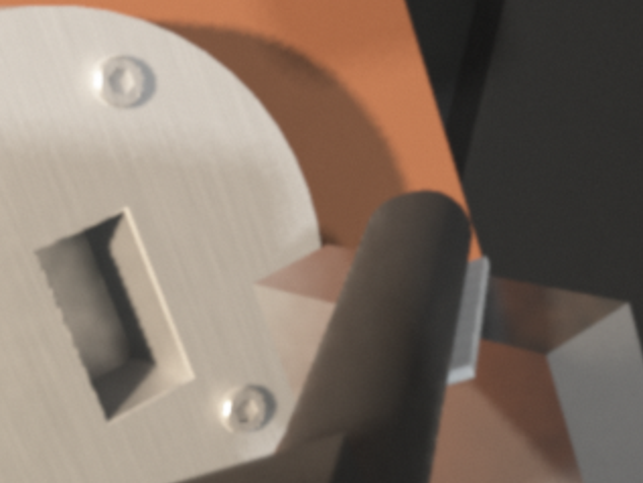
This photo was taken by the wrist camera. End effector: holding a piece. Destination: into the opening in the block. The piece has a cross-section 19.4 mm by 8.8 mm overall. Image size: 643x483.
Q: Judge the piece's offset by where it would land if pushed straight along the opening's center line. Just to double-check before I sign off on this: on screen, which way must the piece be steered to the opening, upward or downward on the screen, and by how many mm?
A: Downward, 2.5 mm
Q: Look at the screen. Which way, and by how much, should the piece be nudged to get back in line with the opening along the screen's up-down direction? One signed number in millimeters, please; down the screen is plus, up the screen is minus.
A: +2.5 mm
